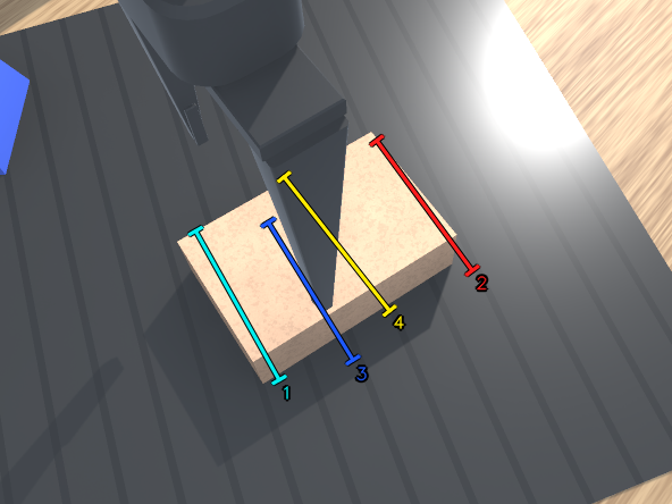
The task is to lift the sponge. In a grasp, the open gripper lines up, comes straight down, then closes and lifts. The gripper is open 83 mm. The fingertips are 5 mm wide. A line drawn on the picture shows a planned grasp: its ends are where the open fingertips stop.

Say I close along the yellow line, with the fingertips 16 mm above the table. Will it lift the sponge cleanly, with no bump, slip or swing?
Yes.
